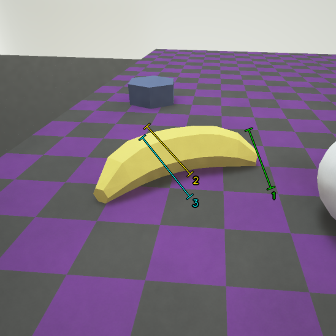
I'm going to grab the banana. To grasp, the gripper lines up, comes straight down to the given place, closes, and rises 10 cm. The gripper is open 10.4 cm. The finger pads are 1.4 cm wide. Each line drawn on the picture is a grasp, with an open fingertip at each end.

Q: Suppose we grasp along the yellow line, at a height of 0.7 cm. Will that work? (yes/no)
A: yes
